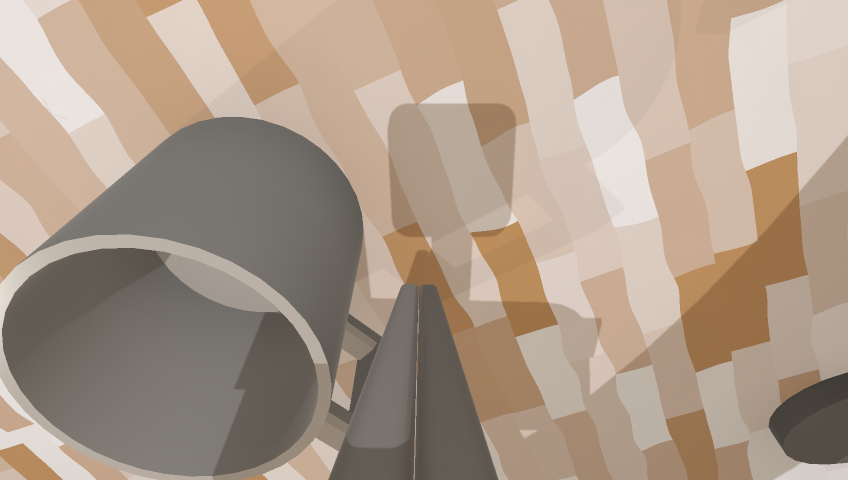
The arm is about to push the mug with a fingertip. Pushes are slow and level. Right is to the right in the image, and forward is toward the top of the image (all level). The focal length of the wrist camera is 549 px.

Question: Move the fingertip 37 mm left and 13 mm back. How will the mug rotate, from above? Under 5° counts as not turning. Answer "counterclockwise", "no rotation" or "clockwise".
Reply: no rotation

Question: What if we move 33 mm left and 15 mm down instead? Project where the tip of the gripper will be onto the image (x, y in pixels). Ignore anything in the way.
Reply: (306, 266)

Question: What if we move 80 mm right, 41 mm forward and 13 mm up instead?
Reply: (807, 175)

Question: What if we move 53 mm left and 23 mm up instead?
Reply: (184, 359)

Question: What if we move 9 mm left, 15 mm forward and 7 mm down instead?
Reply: (384, 234)

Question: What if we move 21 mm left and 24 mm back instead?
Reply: (345, 365)

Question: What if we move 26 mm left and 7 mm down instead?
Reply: (323, 282)

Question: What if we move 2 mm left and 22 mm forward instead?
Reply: (412, 226)
